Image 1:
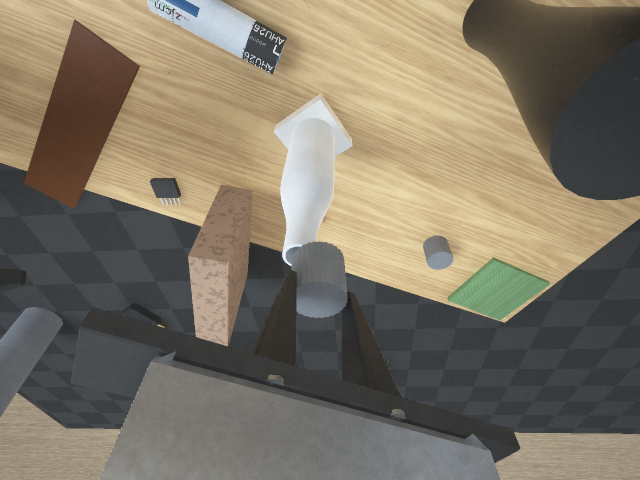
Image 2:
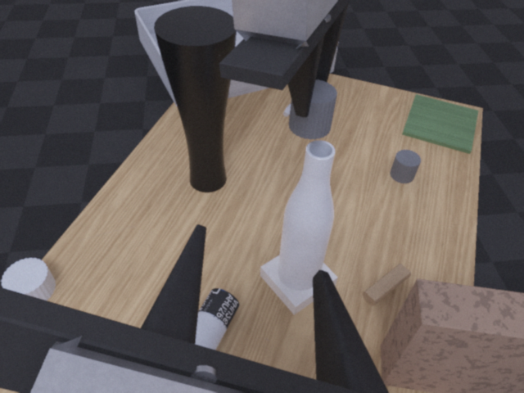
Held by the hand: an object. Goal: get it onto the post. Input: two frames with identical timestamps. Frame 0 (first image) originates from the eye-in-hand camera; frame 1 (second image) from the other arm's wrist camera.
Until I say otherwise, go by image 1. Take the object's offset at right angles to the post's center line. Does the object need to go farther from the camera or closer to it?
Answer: Farther from the camera, by 6.2 mm.
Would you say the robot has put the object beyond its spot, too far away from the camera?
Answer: No
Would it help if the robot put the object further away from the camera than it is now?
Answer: Yes
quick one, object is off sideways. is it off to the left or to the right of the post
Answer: to the right
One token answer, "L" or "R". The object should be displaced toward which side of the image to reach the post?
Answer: L
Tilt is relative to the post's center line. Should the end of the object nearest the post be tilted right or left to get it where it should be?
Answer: right
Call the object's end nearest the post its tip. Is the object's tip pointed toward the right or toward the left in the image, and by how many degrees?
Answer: Toward the left, 3°
